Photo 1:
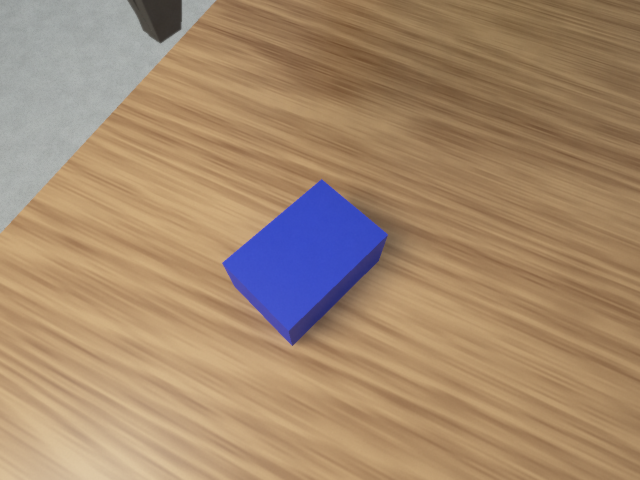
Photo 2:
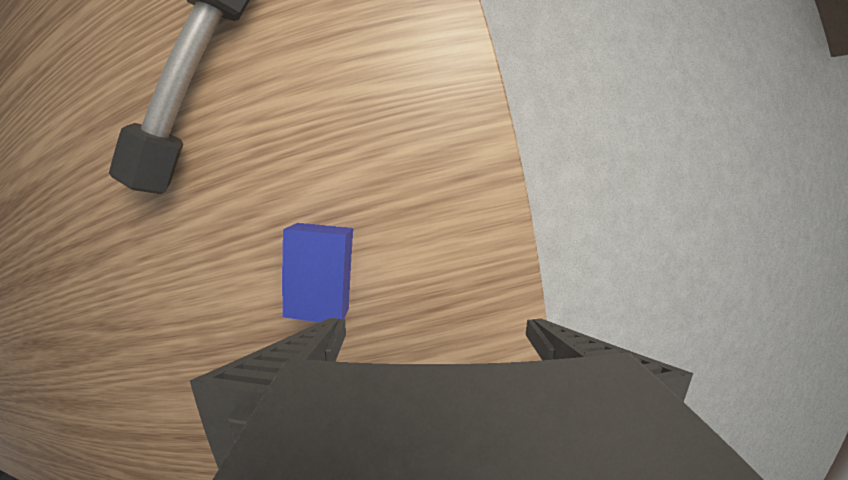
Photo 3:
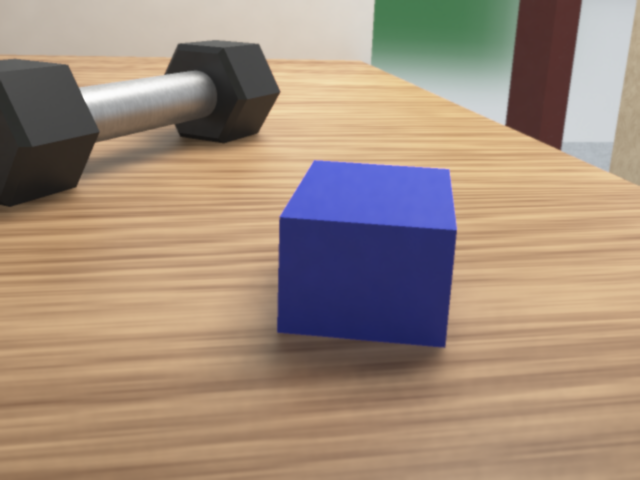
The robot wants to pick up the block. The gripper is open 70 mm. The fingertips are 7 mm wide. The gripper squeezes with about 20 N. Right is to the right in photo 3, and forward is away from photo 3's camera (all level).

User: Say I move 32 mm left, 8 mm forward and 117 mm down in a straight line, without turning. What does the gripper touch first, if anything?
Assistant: The block
